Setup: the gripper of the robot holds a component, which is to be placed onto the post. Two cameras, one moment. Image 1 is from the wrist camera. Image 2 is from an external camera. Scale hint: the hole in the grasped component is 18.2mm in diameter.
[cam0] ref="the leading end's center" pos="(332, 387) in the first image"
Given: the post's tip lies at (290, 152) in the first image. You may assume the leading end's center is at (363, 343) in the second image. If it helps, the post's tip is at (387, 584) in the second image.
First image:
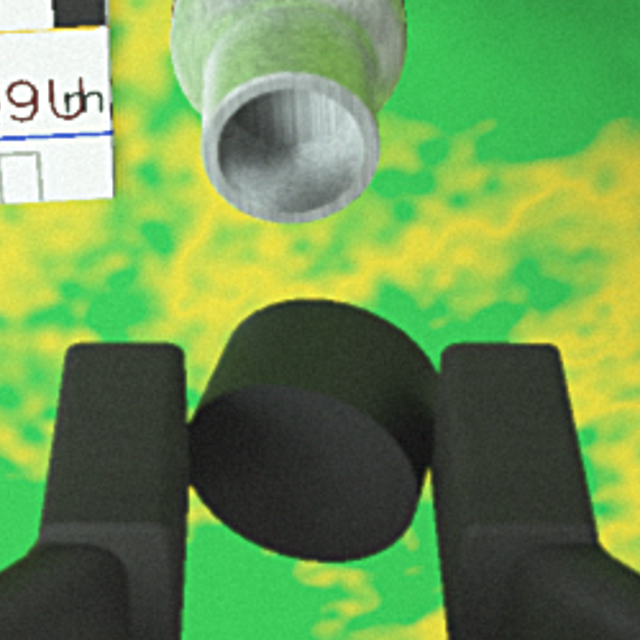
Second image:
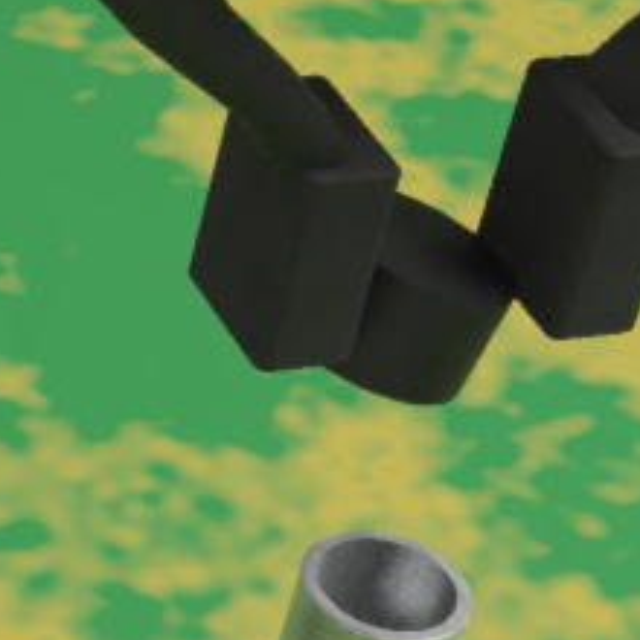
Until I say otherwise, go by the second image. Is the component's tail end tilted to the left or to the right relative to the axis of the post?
right
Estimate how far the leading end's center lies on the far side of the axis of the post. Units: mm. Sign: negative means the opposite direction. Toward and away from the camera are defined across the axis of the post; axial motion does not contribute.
+5.9
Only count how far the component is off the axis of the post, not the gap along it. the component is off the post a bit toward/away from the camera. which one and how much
away, 5.9 mm
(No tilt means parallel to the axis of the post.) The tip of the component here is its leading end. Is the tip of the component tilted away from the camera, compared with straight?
No
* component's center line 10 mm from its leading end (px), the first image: (304, 461)
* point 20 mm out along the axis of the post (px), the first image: (292, 276)
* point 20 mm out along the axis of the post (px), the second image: (436, 428)
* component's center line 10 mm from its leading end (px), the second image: (410, 259)
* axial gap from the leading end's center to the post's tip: 23.2 mm
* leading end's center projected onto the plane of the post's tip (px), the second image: (310, 524)
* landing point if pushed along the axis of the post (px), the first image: (326, 237)
